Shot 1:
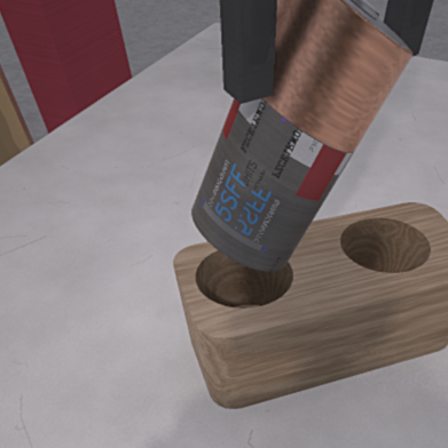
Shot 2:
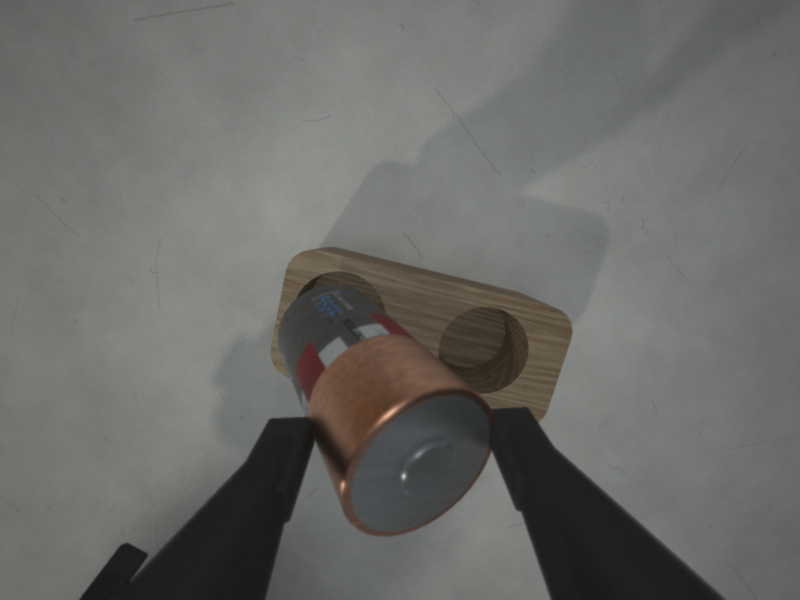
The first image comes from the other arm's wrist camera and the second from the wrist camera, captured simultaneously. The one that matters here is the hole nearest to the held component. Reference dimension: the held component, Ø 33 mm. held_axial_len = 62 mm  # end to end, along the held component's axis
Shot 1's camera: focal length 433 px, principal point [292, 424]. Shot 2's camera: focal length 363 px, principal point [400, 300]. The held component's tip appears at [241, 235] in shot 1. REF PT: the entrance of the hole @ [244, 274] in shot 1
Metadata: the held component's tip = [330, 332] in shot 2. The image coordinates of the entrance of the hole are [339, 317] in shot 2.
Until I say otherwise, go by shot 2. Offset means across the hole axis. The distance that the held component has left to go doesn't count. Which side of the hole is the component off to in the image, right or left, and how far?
Left, 1 mm

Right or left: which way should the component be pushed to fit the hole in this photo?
It should be pushed to the right.

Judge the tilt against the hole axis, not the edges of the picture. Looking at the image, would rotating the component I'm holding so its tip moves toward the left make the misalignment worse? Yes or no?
Yes

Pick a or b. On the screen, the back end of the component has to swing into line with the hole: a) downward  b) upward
b

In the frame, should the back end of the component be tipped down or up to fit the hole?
up

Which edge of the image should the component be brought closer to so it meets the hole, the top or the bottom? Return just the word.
top

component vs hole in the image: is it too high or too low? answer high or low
low
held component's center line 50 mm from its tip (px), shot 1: [328, 58]
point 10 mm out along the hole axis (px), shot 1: [242, 249]
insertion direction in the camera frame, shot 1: [-0.03, 0.55, 0.84]
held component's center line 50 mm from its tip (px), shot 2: [400, 428]
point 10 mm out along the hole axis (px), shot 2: [335, 324]
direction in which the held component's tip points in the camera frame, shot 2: [-0.45, -0.33, 0.83]
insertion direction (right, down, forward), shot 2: [-0.02, -0.17, 0.99]
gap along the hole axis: 16 mm
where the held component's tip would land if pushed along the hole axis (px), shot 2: [337, 320]
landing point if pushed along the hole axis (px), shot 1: [244, 277]

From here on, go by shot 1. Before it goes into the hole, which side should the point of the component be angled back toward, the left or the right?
It should be angled back toward the right.

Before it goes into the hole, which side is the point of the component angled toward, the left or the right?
It's angled toward the left.
